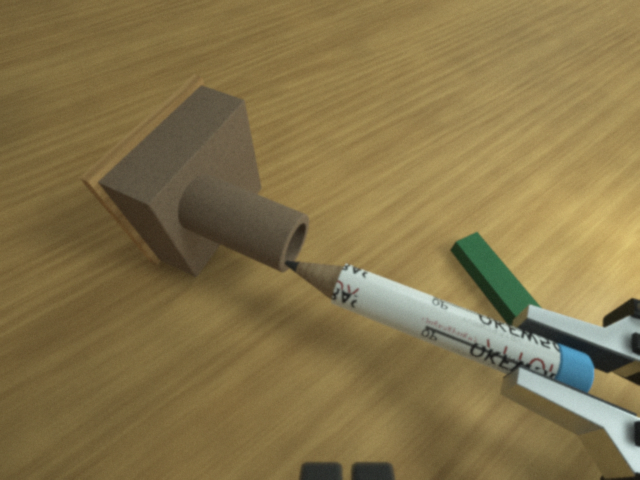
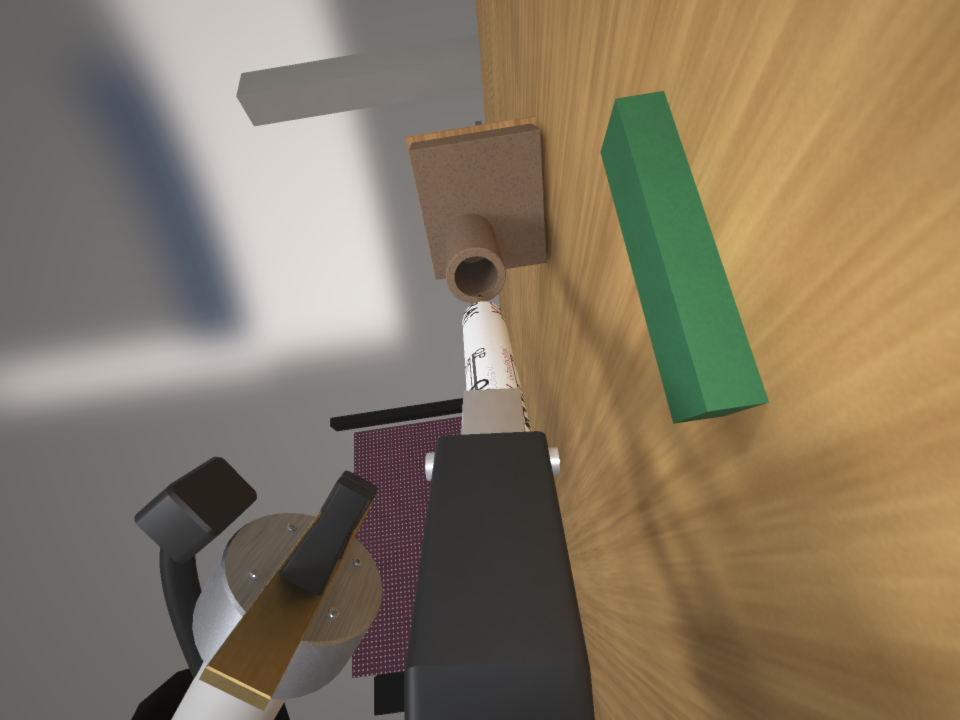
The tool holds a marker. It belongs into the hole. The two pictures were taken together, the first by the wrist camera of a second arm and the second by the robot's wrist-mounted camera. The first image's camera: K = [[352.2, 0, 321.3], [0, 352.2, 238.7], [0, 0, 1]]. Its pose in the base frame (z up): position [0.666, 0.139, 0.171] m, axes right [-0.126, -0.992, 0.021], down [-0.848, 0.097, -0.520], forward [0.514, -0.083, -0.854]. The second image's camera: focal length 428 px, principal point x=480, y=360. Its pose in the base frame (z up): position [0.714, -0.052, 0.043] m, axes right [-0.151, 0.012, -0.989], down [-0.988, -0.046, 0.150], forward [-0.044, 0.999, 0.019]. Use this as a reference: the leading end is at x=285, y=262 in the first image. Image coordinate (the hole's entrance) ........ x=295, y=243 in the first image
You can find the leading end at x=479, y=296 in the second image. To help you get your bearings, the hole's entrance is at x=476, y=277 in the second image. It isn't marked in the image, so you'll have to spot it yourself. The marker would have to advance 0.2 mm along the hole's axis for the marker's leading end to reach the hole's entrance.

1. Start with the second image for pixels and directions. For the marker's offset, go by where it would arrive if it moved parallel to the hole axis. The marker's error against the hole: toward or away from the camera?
Away

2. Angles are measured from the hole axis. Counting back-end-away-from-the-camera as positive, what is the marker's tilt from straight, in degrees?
-3 degrees

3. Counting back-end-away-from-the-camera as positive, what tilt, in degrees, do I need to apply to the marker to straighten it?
3 degrees
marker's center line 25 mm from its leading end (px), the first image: x=342, y=284
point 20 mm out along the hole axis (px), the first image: x=338, y=262
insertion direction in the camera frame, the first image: [-0.90, -0.38, 0.21]
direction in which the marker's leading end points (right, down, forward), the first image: [-0.92, -0.34, 0.19]
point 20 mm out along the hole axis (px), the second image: x=479, y=297
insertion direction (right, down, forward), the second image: [-0.07, -0.57, 0.82]
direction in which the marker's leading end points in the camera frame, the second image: [-0.06, -0.54, 0.84]
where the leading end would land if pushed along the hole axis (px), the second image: x=479, y=296
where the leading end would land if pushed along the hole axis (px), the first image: x=284, y=262

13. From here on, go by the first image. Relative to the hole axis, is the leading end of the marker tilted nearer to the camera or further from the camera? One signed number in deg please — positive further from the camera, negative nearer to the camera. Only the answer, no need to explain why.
-1
